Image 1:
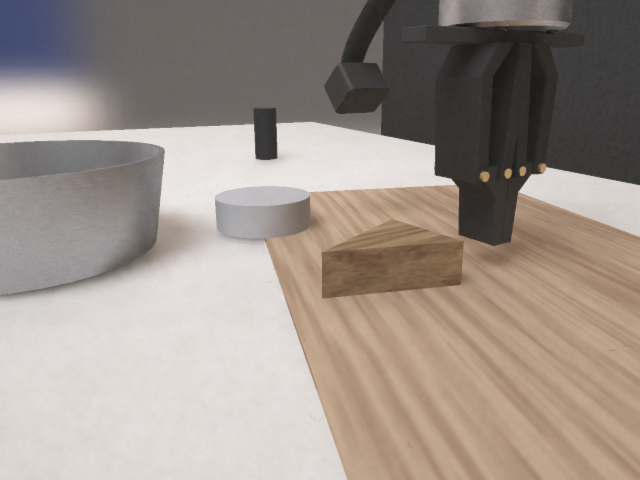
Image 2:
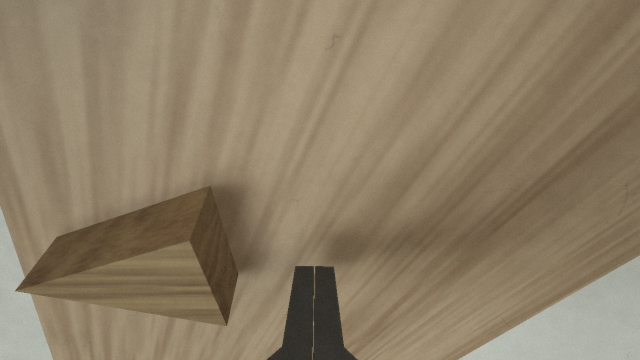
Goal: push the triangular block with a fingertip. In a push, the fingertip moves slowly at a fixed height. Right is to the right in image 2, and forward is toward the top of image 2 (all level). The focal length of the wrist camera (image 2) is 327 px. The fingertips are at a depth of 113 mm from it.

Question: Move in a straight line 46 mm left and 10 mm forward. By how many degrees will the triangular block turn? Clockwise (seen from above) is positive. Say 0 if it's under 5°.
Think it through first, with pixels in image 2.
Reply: The push goes from [314, 285] to [171, 268].
In image 2, it goes mostly left.
The center of mass is at [158, 261]. Projected to the push's height, it's at [154, 269].
The push's line passes through the center of mass.
Pushing left, through the center of mass, slides it with almost no turn.
Answer: 0
